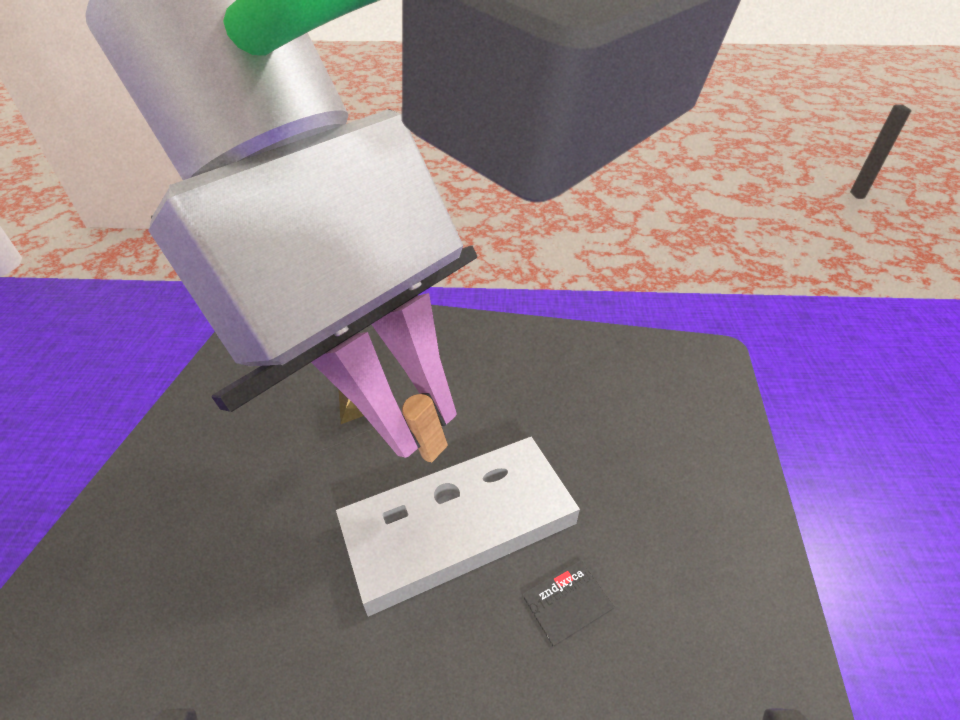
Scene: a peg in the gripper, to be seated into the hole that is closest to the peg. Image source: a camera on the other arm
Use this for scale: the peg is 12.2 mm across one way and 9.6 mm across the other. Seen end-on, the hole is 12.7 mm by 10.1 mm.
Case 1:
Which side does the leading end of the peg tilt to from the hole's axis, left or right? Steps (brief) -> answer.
Leading end at (434, 450)
30 mm back along its center line: (419, 411)
If it were straight, that would be at (429, 403)
The difference has a component of 10.7 px left
At about 2.59 px/mm, that's 10.7 / 2.59 = 4.1 mm
Its upper end leans asin(4.1 / 30) = 8° that way, so its leading end points right
So: right
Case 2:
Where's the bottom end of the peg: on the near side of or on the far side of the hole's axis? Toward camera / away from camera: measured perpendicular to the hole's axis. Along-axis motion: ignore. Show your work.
Leading end at (434, 450), hole at (446, 494)
Gap along the axis ≈ 38.5 mm
Pushed straight in, it lands at (439, 498)
Its miss has a component of 3.6 px to the near side
Scale that way ≈ 1.81 px/mm
Offset = 3.6 / 1.81 = 2.0 mm
So: near side
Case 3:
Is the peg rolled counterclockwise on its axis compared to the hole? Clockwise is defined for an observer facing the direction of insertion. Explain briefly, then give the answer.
Across its leading end, its midline runs from (425, 459) to (443, 441)
Matched to the hole, that would run from (422, 455) to (446, 444)
So it's rolled about 24° counterclockwise
So: yes
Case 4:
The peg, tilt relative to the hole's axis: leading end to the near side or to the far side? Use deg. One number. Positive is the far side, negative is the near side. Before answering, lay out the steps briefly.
Leading end at (434, 450)
30 mm back along its center line: (419, 411)
If it were straight, that would be at (429, 403)
The difference has a component of 6.5 px to the near side
At about 1.93 px/mm, that's 6.5 / 1.93 = 3.4 mm
Its upper end leans asin(3.4 / 30) = 7° that way, so its leading end points to the far side
So: 7
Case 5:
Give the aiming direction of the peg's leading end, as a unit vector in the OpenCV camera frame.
[0.12, 0.62, 0.77]
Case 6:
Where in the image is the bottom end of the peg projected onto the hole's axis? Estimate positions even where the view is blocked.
(442, 445)
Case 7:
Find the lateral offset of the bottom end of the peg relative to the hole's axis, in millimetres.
4.3 mm
